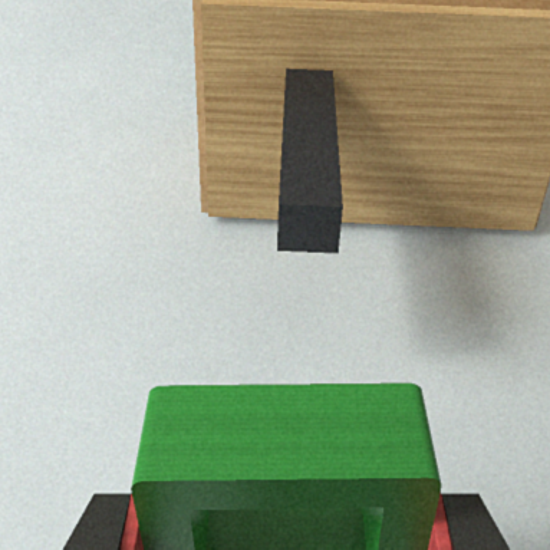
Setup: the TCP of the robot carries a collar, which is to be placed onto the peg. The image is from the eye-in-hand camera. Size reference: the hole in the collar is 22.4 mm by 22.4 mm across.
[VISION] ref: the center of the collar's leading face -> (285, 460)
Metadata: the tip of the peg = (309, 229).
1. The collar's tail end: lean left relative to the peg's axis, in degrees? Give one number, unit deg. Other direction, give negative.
-2.2

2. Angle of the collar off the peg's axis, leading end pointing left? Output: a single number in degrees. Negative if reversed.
+2.2

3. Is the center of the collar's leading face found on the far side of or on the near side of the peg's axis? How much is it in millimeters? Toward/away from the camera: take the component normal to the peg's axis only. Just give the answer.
Far side, 5 mm

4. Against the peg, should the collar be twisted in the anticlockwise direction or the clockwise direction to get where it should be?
clockwise

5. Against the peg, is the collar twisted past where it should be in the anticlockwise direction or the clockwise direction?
anticlockwise

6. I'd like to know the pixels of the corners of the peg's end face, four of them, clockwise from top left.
(278, 204), (343, 207), (338, 253), (276, 251)

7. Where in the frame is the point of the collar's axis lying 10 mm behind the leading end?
(286, 545)

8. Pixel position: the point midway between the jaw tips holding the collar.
(286, 519)

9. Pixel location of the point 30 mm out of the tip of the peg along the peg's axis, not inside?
(310, 381)

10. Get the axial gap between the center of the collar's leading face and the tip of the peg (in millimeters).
38 mm

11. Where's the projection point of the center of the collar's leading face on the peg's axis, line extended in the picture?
(310, 437)

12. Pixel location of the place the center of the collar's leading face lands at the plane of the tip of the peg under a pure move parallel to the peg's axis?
(291, 250)
